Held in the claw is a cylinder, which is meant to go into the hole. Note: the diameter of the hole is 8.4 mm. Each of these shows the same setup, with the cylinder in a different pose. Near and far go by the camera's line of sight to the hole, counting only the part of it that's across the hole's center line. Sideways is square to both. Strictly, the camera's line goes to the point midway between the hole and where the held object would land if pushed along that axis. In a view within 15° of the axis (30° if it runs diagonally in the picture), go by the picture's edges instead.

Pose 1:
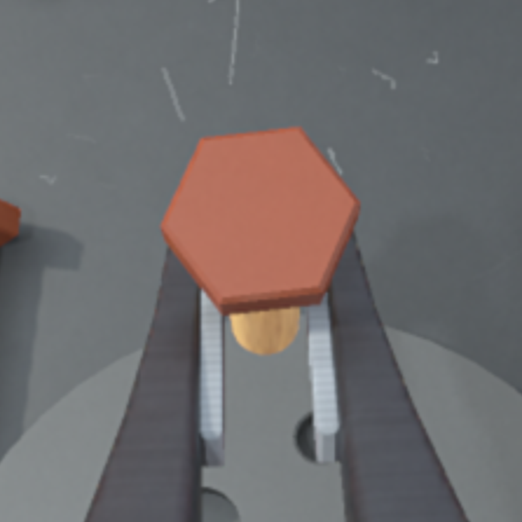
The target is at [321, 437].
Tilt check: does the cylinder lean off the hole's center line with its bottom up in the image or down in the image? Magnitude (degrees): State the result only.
down, 0.1°

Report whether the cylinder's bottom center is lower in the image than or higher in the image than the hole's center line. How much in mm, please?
higher, 4 mm

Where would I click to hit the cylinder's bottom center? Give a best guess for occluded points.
[265, 321]

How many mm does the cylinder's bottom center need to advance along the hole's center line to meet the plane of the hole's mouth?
Can't tell exactly from nearly end-on: probably 53 to 78 mm. A look from the side would help.

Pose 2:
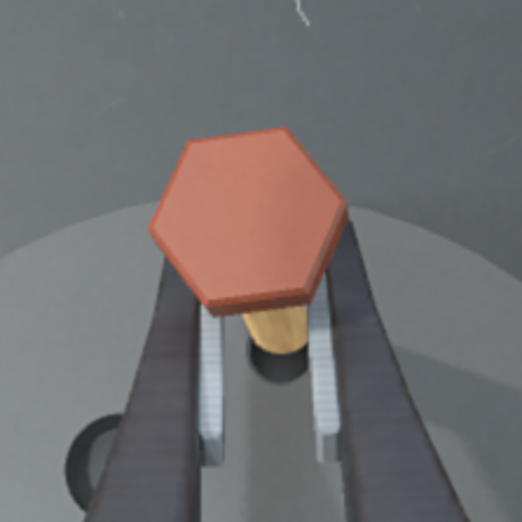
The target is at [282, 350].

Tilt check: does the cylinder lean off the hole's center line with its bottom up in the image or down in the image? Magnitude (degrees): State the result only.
up, 0.4°

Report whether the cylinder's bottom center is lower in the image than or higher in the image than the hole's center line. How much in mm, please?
higher, 1 mm

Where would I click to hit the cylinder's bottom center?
[281, 320]

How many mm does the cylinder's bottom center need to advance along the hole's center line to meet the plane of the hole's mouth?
Can't tell exactly from nearly end-on: probably 0 to 18 mm. A look from the side would help.

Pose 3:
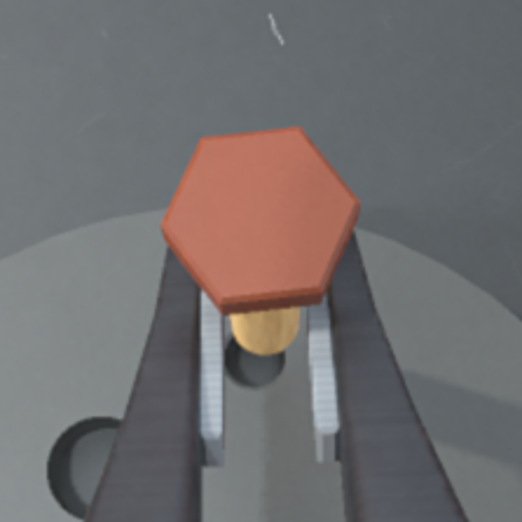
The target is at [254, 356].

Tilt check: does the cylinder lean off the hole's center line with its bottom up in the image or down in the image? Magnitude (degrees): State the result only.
0.0°

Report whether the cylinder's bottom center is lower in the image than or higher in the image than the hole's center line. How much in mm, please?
0 mm

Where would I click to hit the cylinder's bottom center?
[265, 321]

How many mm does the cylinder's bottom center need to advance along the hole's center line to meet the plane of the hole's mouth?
Can't tell exactly from nearly end-on: probably 6 to 26 mm. A look from the side would help.

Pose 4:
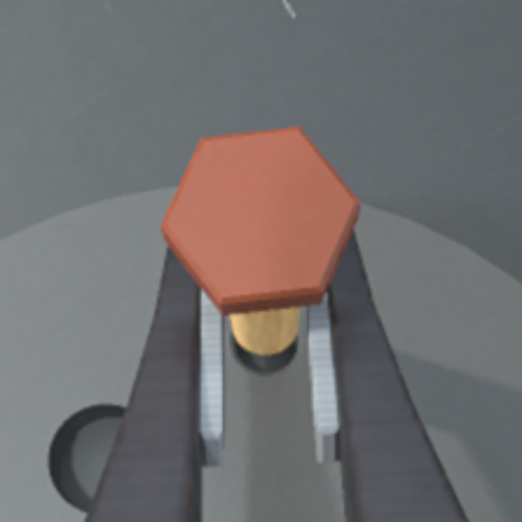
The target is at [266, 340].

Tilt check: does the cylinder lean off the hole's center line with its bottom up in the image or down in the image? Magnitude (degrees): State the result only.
0.0°

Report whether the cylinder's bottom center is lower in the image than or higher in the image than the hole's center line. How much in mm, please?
0 mm

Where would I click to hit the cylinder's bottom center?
[265, 321]

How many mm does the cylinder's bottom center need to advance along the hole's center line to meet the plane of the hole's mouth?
Can't tell exactly from nearly end-on: probably 0 to 17 mm. A look from the side would help.

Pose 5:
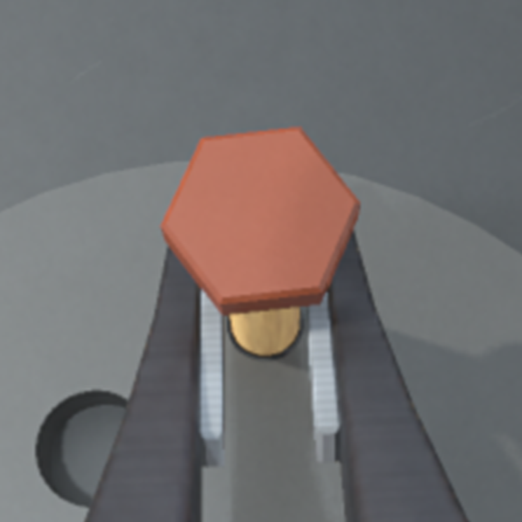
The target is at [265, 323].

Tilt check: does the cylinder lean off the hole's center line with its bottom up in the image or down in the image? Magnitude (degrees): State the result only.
0.0°

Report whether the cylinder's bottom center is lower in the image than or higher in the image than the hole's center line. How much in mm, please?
0 mm

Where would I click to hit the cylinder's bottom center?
[265, 321]

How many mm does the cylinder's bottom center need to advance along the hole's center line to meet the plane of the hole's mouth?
Can't tell exactly from nearly end-on: probably 0 to 7 mm. A look from the side would help.

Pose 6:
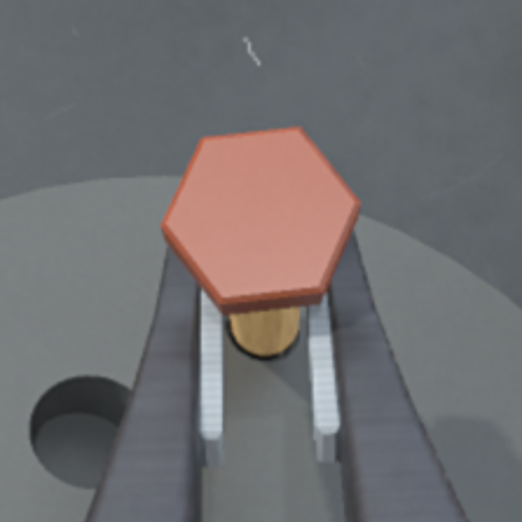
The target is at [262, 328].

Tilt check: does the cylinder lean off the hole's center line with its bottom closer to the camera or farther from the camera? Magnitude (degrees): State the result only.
farther, 19.9°

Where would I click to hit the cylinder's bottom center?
[265, 321]

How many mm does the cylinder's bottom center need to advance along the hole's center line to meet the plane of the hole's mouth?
2 mm

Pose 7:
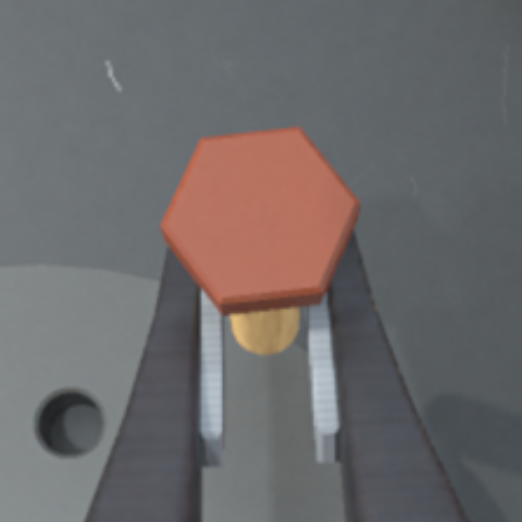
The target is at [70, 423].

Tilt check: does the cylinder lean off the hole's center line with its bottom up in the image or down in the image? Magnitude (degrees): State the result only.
0.0°

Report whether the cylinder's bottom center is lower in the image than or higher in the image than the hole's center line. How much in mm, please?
higher, 10 mm

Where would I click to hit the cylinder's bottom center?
[265, 321]

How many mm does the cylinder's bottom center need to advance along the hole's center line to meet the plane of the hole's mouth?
Can't tell exactly from nearly end-on: probably 1 to 21 mm. A look from the side would help.

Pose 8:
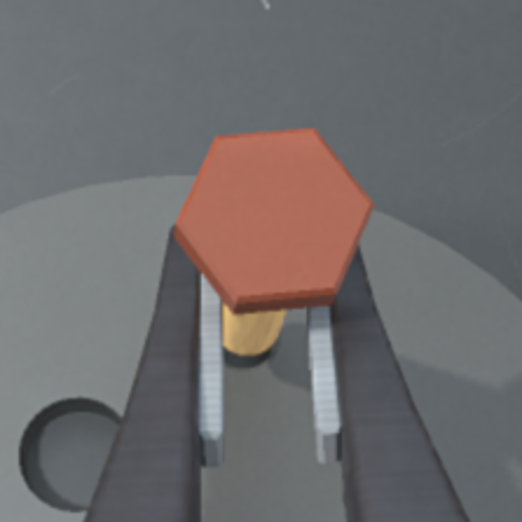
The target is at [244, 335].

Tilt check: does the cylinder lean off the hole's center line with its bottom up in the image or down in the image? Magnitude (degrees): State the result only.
up, 0.1°

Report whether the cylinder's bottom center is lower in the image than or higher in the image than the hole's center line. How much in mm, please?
0 mm

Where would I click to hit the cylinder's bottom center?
[247, 322]

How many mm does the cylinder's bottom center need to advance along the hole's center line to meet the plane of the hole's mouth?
Can't tell exactly from nearly end-on: probably 0 to 13 mm. A look from the side would help.
